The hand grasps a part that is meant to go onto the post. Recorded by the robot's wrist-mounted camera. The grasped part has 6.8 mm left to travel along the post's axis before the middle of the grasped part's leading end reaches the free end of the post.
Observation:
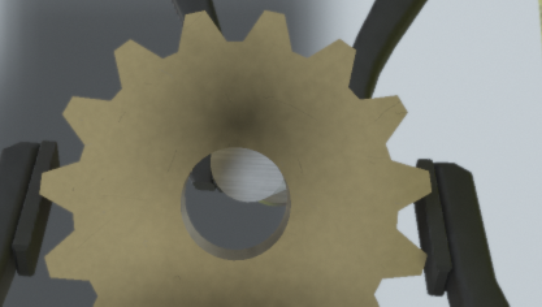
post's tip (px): (248, 162)
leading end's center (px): (235, 197)
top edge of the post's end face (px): (248, 122)
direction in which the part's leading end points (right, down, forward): [0.00, 0.14, 0.99]
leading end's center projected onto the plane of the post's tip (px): (244, 194)

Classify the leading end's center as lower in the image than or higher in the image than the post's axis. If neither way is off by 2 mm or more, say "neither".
lower

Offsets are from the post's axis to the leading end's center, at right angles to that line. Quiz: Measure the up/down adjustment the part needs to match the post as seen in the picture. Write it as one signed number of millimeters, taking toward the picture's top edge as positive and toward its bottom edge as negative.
+4 mm

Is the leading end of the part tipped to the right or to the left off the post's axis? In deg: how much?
10 deg left
